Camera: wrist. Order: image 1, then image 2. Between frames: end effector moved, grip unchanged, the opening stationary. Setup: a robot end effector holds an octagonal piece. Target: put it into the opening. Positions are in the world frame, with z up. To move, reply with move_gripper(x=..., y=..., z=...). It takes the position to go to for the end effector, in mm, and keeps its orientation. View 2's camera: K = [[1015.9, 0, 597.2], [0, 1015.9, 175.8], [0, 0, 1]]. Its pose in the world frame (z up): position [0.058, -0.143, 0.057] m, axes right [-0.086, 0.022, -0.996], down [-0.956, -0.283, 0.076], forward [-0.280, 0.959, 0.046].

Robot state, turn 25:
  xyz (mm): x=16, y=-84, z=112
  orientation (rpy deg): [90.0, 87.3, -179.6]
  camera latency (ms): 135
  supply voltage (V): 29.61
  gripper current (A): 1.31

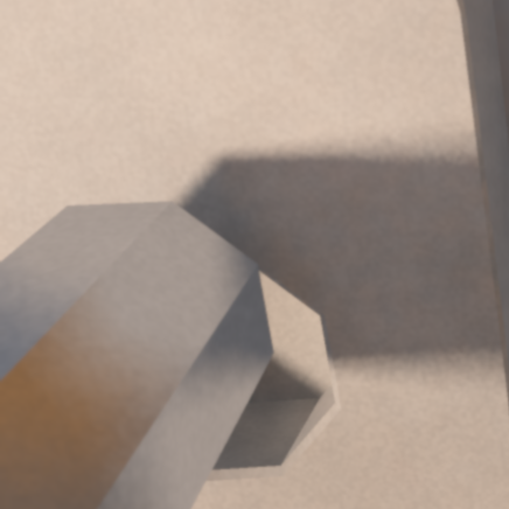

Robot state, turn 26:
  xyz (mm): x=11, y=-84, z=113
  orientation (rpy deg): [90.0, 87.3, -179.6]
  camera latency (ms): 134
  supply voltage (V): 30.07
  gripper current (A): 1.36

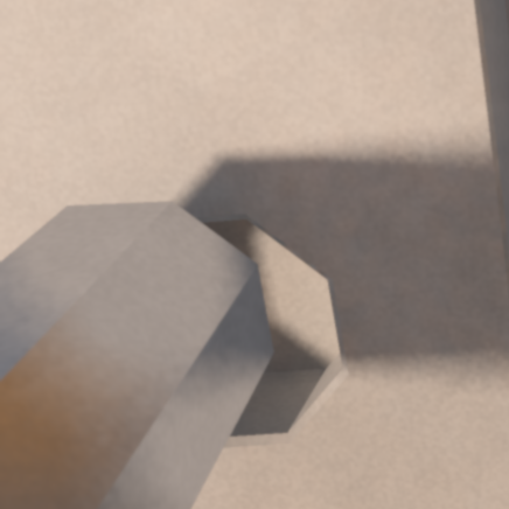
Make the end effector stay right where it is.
move_gripper(x=11, y=-84, z=113)
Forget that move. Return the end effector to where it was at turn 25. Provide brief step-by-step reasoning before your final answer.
Now at x=11, y=-84, z=113
Move by x=5, y=0, z=-1
x: 11 + 5 = 16
y: -84 + 0 = -84
z: 113 - 1 = 112
=> move_gripper(x=16, y=-84, z=112)
